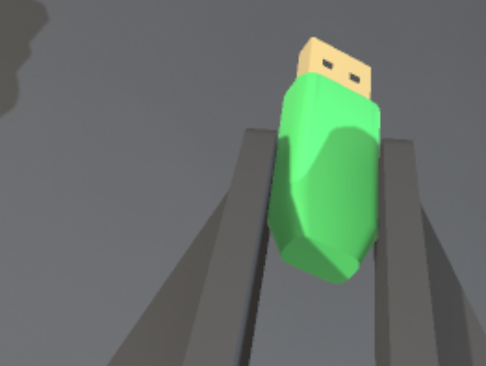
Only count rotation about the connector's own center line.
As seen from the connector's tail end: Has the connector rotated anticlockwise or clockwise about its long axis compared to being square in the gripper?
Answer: clockwise
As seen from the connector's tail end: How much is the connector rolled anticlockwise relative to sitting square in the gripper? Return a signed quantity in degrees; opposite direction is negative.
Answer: -28
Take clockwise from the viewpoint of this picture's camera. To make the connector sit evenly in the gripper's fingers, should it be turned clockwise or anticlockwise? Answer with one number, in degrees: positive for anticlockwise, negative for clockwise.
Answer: 28
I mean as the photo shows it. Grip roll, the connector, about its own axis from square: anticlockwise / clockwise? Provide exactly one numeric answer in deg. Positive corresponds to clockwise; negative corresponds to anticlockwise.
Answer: 28
